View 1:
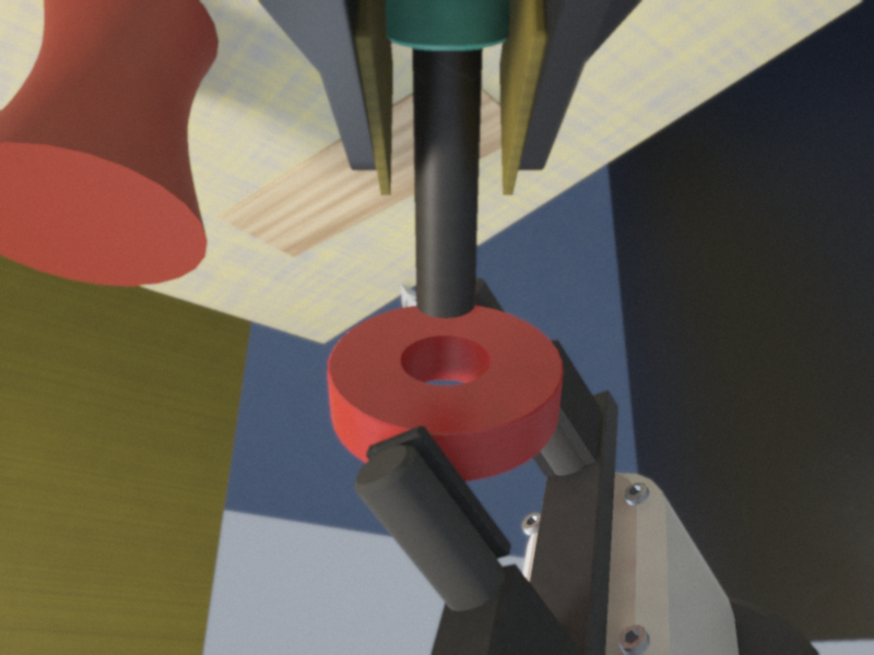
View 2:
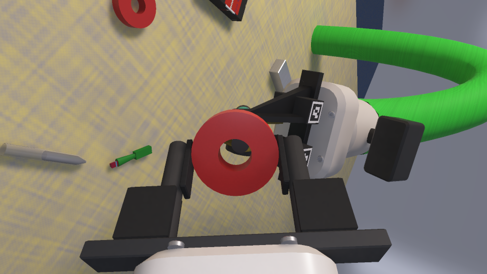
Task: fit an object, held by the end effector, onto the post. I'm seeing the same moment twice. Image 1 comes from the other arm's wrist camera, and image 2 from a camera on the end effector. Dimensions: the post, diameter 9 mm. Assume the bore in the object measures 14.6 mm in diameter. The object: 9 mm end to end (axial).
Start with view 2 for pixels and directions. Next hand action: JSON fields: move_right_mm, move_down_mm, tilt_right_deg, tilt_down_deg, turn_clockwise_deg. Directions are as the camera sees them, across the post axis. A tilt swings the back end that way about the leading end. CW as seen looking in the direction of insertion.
{"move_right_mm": 1.8, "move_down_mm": 0.3, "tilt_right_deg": 0, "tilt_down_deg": 0, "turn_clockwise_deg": 0}
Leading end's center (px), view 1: (445, 359)
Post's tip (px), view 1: (445, 303)
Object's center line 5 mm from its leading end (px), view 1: (445, 384)
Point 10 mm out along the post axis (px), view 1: (445, 358)
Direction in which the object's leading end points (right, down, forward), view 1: [0.00, -0.86, -0.52]
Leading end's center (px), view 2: (235, 149)
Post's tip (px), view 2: (240, 144)
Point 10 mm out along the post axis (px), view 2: (239, 149)
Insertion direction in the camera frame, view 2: [0.01, -0.22, 0.97]
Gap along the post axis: 11.4 mm
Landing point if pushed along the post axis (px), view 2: (236, 143)
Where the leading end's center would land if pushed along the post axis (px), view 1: (445, 297)
